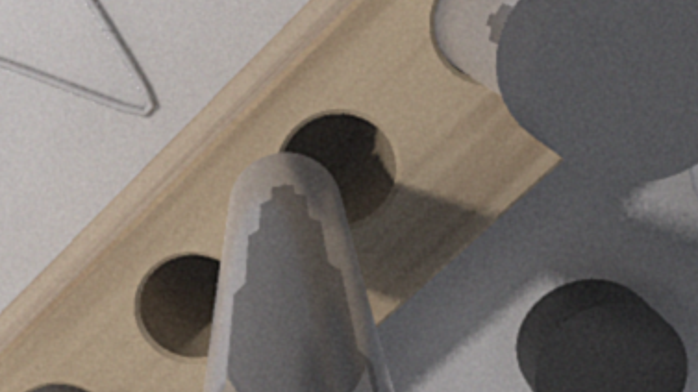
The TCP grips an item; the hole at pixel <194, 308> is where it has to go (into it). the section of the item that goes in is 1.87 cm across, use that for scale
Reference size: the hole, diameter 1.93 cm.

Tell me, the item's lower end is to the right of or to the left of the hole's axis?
Right

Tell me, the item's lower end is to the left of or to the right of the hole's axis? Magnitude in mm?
15.4 mm right

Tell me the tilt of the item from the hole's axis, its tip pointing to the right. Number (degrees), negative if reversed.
+1

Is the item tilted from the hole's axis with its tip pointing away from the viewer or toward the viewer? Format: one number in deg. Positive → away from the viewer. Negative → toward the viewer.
0

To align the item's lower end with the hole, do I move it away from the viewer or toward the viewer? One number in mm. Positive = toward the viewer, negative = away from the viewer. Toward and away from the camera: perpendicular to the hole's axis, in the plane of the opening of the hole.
-18.9

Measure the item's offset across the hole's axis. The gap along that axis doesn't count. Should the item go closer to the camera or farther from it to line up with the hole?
Farther
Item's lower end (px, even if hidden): (284, 205)
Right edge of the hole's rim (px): (249, 309)
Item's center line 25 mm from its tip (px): (287, 252)
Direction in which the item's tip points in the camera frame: [0.07, -0.25, 0.97]
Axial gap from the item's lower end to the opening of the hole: 0.4 mm
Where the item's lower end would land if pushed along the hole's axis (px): (284, 204)
